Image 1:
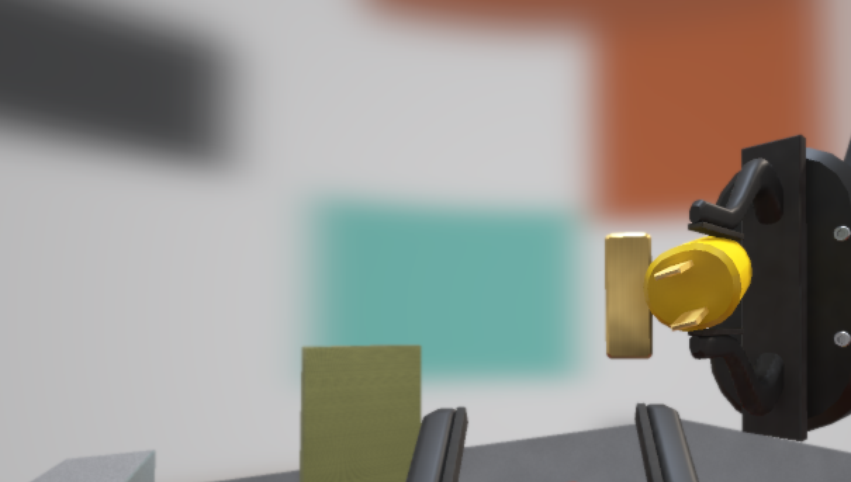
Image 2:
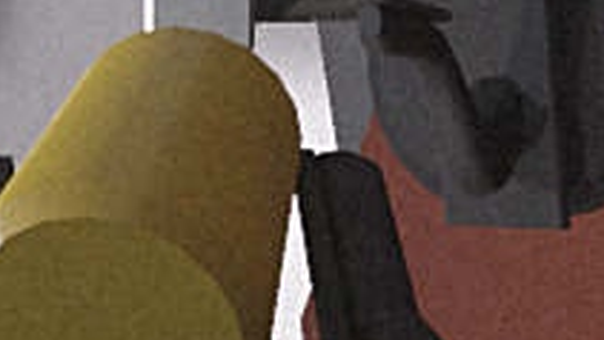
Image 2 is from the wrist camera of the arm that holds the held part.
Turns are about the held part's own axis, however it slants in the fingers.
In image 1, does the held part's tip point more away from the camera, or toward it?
Toward
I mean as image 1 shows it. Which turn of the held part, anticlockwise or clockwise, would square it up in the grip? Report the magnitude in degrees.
Clockwise, 15°
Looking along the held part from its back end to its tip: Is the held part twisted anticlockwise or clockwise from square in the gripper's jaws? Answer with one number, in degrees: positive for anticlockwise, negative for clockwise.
-15
